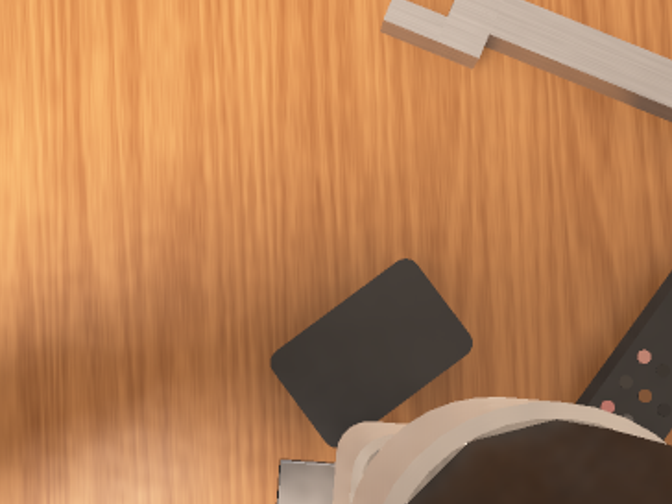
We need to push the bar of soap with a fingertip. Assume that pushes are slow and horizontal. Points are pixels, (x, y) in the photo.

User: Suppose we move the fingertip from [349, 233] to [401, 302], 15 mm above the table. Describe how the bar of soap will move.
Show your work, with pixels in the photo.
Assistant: In the photo, it goes mostly down.
The center of mass is at [368, 353].
The push's line passes right of the center of mass.
Pushing down, right of the center of mass, turns it clockwise.
Answer: It slides, and turns clockwise by about 20° (seen from above).
